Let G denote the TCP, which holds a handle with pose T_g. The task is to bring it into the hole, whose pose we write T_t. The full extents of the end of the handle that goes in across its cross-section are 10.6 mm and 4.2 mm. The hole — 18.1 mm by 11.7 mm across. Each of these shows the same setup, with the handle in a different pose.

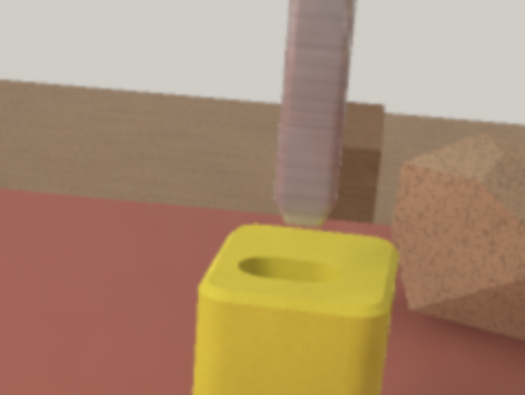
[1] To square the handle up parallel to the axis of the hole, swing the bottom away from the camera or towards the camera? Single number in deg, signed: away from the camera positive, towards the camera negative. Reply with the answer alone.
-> 0
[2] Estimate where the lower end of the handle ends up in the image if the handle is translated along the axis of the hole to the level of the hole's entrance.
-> (298, 271)

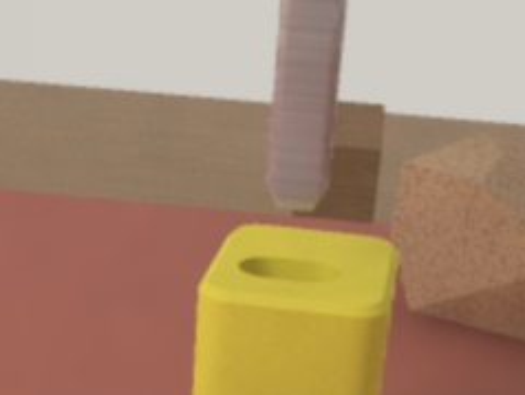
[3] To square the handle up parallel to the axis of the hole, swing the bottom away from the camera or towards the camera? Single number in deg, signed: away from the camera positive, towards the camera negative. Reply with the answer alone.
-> 0
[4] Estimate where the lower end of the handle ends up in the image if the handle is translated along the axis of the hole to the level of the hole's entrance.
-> (289, 269)

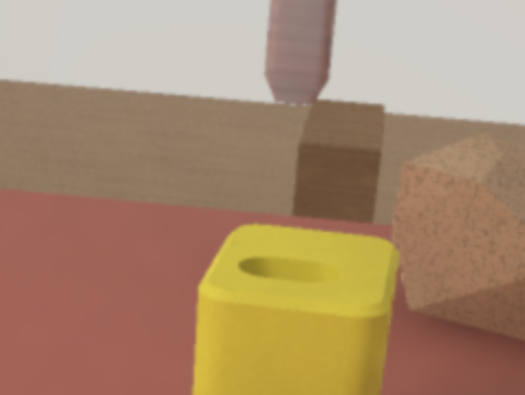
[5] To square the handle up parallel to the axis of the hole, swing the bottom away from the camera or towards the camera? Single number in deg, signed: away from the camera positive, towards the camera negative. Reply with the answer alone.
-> 0
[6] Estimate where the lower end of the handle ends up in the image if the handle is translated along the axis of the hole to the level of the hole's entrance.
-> (279, 268)
